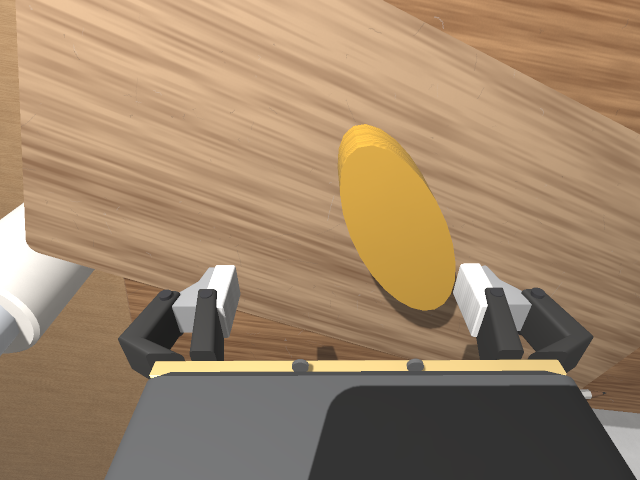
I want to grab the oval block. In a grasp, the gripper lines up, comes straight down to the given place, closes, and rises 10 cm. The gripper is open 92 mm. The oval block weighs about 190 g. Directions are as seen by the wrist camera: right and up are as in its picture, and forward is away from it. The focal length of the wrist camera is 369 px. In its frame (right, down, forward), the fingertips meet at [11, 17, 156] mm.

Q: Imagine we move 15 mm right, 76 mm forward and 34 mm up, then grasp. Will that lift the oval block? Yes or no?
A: No

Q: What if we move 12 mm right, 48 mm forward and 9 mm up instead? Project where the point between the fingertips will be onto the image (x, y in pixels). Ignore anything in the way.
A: [361, 253]

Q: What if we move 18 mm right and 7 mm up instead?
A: [389, 262]

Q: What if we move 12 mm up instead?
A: [346, 252]

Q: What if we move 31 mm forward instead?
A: [342, 272]

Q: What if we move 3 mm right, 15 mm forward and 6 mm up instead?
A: [351, 263]

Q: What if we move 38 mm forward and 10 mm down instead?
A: [341, 291]

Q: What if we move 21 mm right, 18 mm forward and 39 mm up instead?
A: [389, 191]

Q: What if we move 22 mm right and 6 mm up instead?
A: [399, 264]
